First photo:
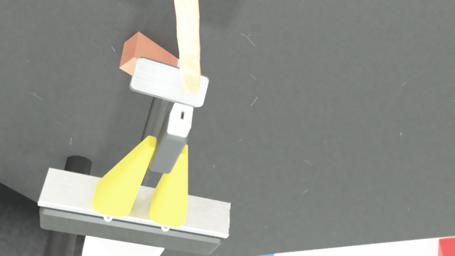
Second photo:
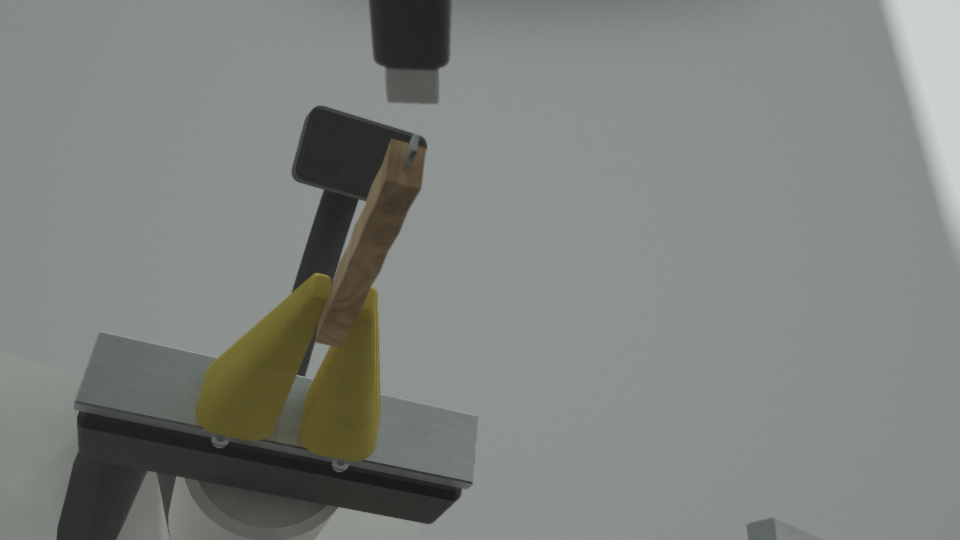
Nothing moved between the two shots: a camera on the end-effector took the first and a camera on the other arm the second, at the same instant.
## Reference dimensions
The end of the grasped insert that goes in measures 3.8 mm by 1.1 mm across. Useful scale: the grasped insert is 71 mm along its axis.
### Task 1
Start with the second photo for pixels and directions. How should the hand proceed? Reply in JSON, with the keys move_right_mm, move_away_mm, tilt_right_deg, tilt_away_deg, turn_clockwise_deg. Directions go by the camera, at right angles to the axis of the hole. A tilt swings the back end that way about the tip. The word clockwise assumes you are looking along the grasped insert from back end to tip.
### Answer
{"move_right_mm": 0.1, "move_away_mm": 0.0, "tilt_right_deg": 17, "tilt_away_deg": -2, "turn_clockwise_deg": 3}

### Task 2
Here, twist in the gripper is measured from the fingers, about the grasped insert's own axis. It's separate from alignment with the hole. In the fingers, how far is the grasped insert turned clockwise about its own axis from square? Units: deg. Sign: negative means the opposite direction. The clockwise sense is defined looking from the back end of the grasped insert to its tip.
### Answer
+1

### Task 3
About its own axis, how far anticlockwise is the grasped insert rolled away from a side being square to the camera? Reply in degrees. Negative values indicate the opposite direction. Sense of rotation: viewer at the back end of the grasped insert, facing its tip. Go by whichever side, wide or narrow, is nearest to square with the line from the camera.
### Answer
-13
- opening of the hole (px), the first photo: (182, 115)
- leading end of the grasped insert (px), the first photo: (192, 94)
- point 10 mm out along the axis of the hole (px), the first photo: (188, 101)
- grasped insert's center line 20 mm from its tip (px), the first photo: (190, 58)
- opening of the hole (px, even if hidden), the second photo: (414, 77)
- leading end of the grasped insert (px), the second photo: (415, 142)
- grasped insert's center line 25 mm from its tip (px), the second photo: (379, 222)
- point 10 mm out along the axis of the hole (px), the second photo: (415, 121)
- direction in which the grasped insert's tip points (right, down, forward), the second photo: [0.33, -0.50, -0.80]
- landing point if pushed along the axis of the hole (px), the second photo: (413, 77)
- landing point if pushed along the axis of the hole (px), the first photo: (182, 115)
